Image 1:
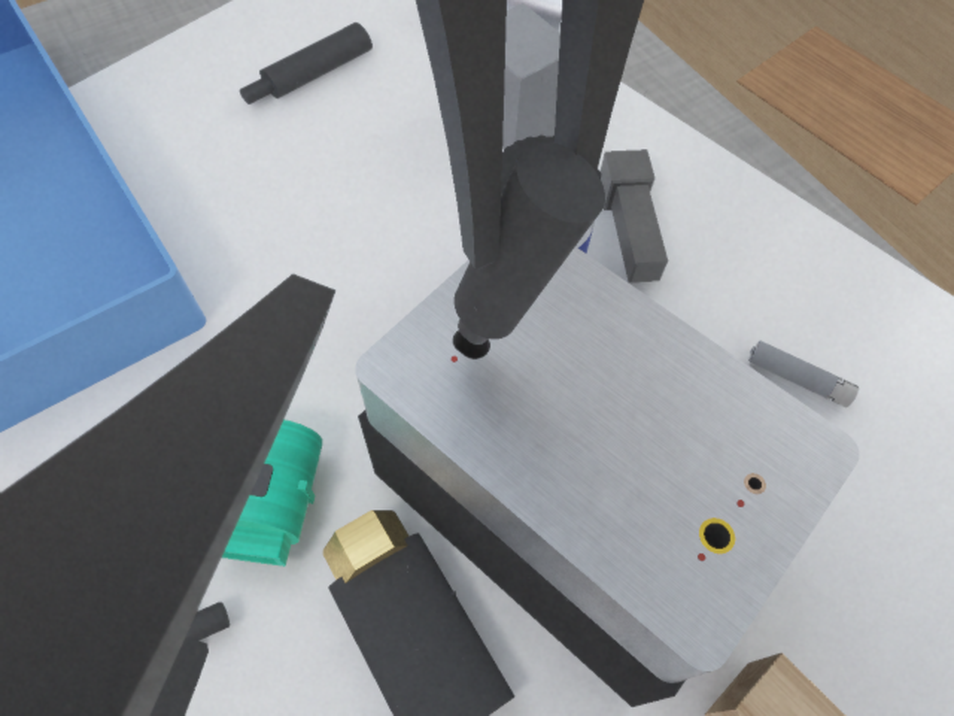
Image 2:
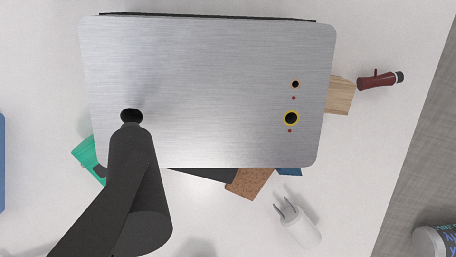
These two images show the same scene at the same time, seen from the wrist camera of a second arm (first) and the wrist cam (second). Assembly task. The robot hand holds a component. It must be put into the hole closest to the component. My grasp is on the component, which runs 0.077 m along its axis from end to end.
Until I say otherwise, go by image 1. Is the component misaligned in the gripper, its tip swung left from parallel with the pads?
Yes
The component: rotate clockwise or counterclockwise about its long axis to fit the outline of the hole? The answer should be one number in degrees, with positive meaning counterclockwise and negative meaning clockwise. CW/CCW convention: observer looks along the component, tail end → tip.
-1
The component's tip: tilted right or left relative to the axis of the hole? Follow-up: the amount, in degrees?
Left, 11°
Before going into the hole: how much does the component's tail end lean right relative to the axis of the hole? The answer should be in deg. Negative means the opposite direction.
11
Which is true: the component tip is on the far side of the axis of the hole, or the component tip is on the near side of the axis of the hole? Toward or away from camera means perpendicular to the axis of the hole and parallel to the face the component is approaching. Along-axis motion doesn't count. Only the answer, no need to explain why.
Near side
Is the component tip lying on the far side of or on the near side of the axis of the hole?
Near side
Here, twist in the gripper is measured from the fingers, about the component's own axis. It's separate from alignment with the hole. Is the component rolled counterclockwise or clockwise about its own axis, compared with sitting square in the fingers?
Counterclockwise
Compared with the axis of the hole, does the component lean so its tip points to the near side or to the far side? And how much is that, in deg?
Far side, 9°
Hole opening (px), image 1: (471, 342)
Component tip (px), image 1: (473, 330)
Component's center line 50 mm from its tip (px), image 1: (521, 248)
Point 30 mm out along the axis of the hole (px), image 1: (473, 285)
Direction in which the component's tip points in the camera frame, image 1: [-0.21, 0.32, 0.92]
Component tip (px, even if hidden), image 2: (130, 128)
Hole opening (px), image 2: (131, 116)
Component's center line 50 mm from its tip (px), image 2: (134, 181)
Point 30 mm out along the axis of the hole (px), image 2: (115, 140)
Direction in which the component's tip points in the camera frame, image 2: [-0.32, -0.37, 0.88]
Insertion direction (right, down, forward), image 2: [-0.07, -0.38, 0.92]
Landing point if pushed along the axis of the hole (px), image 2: (136, 120)
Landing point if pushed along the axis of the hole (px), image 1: (472, 351)
